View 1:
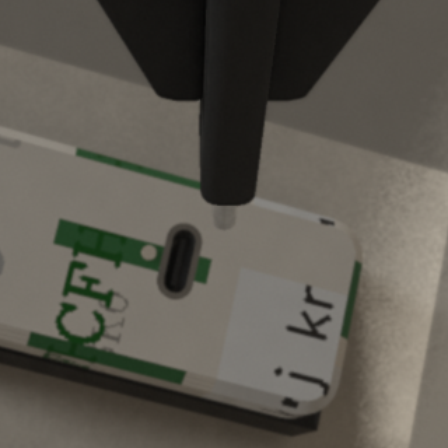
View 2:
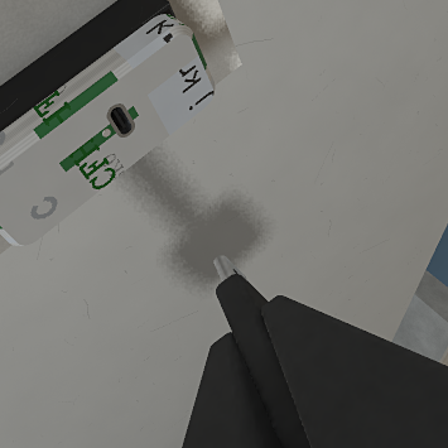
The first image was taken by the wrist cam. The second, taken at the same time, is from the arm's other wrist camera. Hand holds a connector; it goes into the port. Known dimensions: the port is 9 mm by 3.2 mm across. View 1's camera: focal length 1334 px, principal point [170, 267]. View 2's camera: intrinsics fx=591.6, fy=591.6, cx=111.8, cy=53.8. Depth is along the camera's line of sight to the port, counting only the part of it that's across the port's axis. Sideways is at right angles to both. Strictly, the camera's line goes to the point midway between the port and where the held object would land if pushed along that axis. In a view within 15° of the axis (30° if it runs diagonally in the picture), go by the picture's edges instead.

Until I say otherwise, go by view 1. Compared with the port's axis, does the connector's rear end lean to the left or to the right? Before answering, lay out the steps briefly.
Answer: Tip at [223, 197]
20 mm back along its center line: [233, 76]
If it were straight, that would be at [274, 143]
The difference has a component of 36.3 px to the left
At about 10.81 px/mm, that's 36.3 / 10.81 = 3.4 mm
Its rear end leans asin(3.4 / 20) = 10° that way, so its tip points to the right
Final answer: Left
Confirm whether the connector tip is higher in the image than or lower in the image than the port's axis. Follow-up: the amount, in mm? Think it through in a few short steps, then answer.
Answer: Tip at [223, 197], port at [179, 261]
Gap along the axis ≈ 43.7 mm
Pushed straight in, it lands at [148, 274]
Its miss has a component of 14.3 px toward the bottom of the picture
Scale that way ≈ 7.24 px/mm
Offset = 14.3 / 7.24 = 2.0 mm
Final answer: 2.0 mm lower
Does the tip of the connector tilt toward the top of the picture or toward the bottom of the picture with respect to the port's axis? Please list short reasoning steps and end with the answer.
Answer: Tip at [223, 197]
20 mm back along its center line: [233, 76]
If it were straight, that would be at [274, 143]
The difference has a component of 69.3 px toward the top of the picture
At about 10.67 px/mm, that's 69.3 / 10.67 = 6.5 mm
Its rear end leans asin(6.5 / 20) = 19° that way, so its tip points toward the bottom of the picture
Final answer: Down
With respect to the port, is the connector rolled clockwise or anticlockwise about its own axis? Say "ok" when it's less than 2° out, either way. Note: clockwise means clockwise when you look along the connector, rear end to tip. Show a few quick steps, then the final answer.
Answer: Across its tip, its midline runs from [211, 197] to [235, 197]
Matched to the port, that would run from [211, 195] to [235, 199]
So it's rolled about 11° anticlockwise
Final answer: Anticlockwise
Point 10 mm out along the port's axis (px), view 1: [195, 246]
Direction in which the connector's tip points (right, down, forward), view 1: [-0.01, 0.50, 0.87]
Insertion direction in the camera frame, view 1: [-0.19, 0.19, 0.96]
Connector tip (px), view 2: [229, 269]
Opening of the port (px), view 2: [121, 120]
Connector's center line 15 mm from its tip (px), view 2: [261, 335]
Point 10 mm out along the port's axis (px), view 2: [143, 144]
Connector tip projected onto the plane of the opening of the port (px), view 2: [113, 138]
